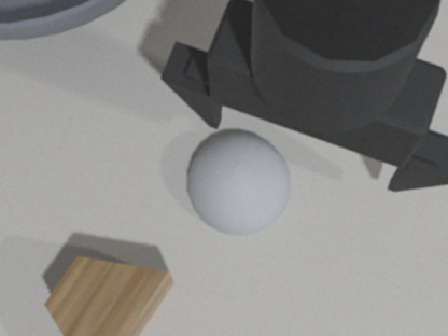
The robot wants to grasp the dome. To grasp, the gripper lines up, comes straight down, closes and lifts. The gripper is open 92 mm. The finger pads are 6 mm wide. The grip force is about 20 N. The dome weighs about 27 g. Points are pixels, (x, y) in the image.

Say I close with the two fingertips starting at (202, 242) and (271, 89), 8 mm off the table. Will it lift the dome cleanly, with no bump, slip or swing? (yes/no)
yes
